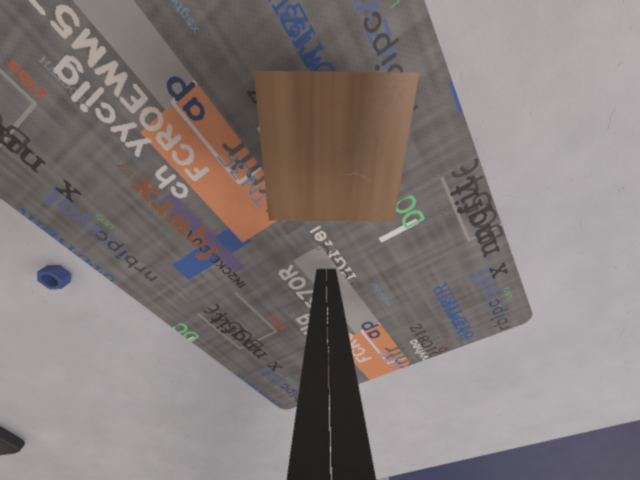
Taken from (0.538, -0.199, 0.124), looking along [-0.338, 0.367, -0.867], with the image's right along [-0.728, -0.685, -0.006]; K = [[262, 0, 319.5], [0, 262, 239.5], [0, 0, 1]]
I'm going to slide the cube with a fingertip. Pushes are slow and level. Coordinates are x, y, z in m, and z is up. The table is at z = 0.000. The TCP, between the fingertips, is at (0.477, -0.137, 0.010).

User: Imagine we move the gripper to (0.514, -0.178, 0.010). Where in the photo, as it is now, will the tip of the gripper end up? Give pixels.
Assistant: (328, 172)

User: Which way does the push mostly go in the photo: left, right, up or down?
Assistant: up

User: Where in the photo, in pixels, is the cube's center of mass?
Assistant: (331, 143)

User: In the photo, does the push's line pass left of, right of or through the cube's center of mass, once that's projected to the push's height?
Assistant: Through it

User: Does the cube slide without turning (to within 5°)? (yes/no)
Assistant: yes

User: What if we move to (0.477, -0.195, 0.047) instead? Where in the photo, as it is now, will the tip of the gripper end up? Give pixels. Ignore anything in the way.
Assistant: (445, 241)
